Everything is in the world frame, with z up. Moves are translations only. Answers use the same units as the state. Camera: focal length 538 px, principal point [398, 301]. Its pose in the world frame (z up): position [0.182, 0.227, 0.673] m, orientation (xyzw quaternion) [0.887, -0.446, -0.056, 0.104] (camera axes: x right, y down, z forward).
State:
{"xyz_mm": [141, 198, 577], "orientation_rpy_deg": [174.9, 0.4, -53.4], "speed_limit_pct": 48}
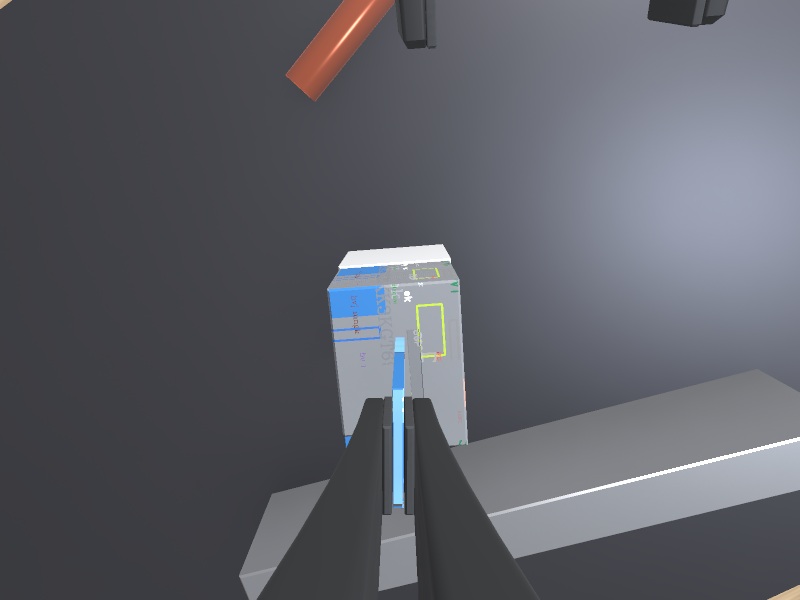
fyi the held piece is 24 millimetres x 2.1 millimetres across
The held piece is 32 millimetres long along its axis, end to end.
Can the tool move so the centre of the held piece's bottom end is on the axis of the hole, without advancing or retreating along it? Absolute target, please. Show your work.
Now at [141, 198, 577]
Move by [3, -3, 0]
x: 141 + 3 = 144
y: 198 - 3 = 195
z: 577 + 0 = 577
Final answer: [144, 195, 577]
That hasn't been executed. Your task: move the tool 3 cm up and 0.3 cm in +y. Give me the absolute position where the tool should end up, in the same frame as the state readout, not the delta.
[141, 201, 607]
